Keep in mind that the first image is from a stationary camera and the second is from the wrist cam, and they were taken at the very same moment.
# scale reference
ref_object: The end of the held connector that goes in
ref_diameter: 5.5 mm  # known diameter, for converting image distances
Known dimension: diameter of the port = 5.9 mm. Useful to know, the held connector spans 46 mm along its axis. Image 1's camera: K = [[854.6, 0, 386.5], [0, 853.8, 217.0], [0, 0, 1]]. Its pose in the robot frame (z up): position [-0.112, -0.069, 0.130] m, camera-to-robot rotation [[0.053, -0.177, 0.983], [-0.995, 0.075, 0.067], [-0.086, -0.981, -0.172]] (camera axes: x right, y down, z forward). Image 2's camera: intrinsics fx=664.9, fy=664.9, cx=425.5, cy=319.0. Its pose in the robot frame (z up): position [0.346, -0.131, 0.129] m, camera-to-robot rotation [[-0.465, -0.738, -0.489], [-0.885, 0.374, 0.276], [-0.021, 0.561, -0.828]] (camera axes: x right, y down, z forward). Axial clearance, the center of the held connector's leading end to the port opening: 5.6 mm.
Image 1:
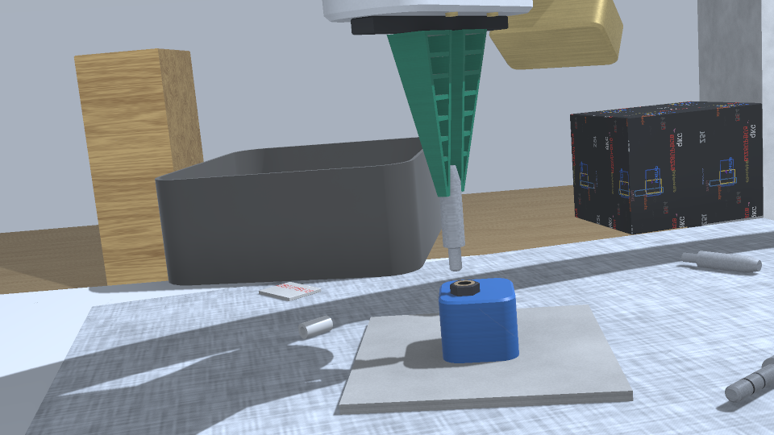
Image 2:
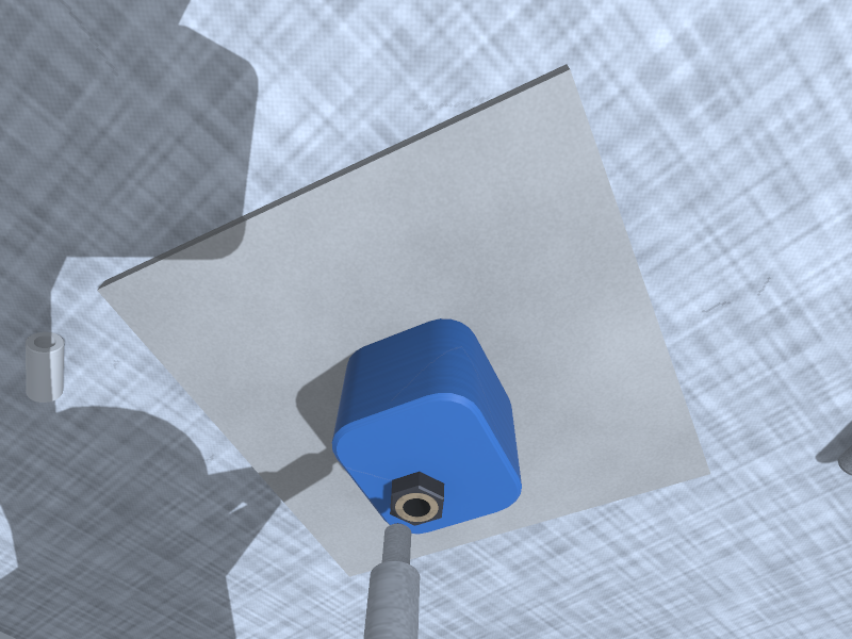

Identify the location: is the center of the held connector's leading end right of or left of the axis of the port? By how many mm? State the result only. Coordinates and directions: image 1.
Left, 3.3 mm
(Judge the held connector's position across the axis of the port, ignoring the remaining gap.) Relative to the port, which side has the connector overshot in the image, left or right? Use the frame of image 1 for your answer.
Left
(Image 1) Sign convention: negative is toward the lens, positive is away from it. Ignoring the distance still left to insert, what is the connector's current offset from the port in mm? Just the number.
1.5
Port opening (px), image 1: (464, 283)
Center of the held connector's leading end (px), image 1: (456, 270)
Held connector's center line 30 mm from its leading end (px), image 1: (450, 202)
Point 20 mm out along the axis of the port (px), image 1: (461, 238)
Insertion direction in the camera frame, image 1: [0.09, 0.98, 0.17]
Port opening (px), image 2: (416, 507)
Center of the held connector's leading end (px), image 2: (398, 529)
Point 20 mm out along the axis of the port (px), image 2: (413, 592)
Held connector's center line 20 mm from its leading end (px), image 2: (392, 620)
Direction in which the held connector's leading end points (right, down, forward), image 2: [0.02, -0.56, 0.83]
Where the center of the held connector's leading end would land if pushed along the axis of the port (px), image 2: (399, 507)
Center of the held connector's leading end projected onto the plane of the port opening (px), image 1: (456, 282)
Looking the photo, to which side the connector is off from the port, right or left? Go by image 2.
Left
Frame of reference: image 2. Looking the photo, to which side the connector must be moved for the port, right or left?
Right
